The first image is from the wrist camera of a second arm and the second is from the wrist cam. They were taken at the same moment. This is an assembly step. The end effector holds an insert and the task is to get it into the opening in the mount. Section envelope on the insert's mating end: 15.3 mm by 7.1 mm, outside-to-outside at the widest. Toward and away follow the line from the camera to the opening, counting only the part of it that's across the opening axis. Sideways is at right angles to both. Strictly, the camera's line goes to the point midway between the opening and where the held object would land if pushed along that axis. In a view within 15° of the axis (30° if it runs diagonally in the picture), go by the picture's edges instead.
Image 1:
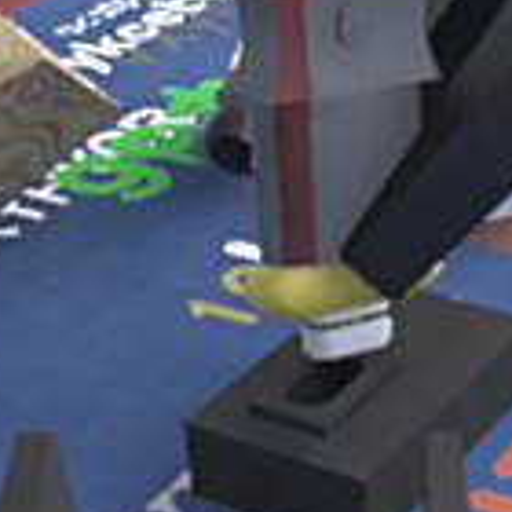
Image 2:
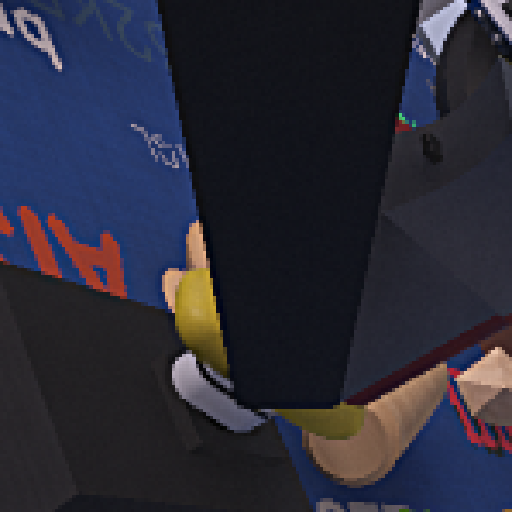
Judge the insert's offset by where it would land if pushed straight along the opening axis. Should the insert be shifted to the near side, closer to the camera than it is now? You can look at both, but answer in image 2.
No
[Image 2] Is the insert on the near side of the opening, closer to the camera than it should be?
Yes
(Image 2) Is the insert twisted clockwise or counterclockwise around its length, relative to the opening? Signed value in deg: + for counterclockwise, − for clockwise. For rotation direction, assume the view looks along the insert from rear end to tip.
-27
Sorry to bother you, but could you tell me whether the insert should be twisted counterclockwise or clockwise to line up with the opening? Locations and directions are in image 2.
Counterclockwise
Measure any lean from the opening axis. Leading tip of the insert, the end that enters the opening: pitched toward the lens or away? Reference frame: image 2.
Away
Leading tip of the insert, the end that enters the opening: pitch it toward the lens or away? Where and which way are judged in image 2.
Toward the lens
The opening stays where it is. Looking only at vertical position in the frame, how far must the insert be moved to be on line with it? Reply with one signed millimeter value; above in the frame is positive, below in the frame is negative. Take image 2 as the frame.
-2.7 mm
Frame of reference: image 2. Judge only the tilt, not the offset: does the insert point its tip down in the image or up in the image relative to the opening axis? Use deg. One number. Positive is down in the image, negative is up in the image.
-1
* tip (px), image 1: (346, 345)
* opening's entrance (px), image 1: (325, 380)
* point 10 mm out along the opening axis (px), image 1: (322, 327)
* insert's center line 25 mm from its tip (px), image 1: (340, 199)
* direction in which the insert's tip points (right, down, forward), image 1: [0.03, 0.90, 0.43]
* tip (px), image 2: (210, 396)
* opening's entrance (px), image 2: (228, 407)
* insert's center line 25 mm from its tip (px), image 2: (346, 312)
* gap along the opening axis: 2.3 mm
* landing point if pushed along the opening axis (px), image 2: (198, 405)
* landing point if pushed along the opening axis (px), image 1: (347, 357)
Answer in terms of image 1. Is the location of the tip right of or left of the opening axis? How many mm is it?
3.8 mm right
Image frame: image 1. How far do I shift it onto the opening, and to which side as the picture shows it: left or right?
3.8 mm to the left
